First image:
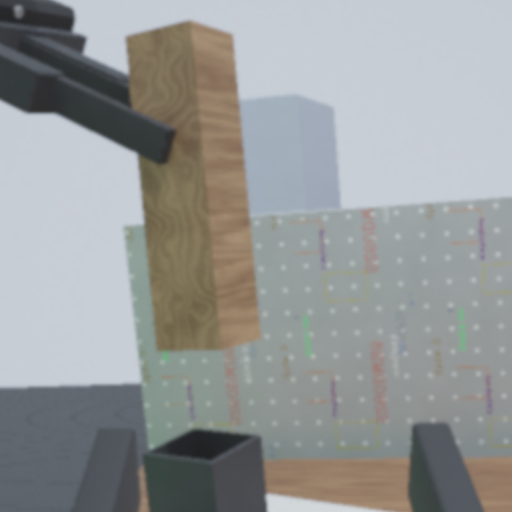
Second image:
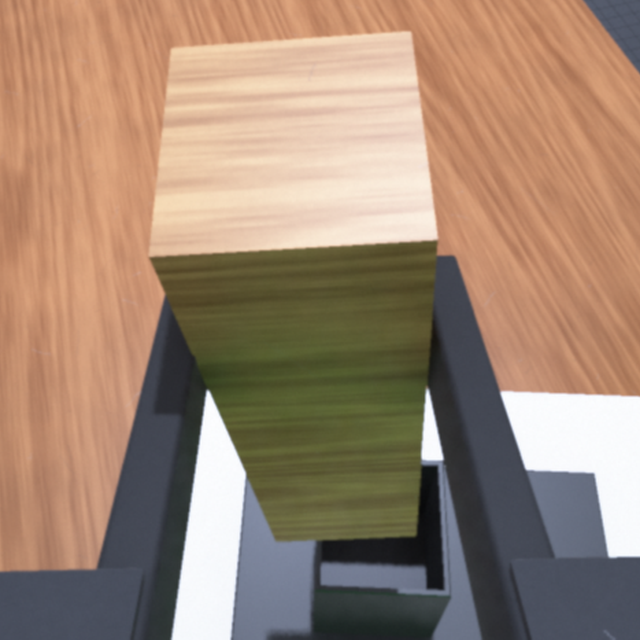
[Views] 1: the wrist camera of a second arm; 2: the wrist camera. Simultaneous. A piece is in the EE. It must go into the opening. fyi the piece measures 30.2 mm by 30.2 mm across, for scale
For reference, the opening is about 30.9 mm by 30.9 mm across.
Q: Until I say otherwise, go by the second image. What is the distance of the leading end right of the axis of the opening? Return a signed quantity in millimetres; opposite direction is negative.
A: -11.1

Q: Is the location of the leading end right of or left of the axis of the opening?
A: Left

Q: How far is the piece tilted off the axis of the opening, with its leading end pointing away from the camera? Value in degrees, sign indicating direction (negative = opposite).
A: 3

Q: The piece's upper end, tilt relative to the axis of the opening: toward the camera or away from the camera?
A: Toward

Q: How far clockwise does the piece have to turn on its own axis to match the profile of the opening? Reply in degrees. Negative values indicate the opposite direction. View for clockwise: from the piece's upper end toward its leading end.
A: 4
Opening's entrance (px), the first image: (202, 443)
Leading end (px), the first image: (209, 345)
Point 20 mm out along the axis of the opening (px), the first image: (197, 395)
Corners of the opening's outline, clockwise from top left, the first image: (147, 452), (194, 428), (256, 435), (211, 460)
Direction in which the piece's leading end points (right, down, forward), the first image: [0.09, 0.99, 0.08]
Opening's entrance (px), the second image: (381, 522)
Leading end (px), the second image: (342, 467)
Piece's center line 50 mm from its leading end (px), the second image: (329, 380)
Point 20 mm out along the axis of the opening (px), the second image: (387, 496)
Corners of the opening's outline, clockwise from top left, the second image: (324, 460), (438, 465), (445, 590), (320, 585)
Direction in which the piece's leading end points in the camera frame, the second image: [0.07, 0.61, 0.79]
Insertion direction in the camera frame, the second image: [0.00, 0.65, 0.76]
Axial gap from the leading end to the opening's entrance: 37.6 mm
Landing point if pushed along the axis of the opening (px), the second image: (338, 519)
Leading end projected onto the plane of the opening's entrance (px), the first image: (219, 435)
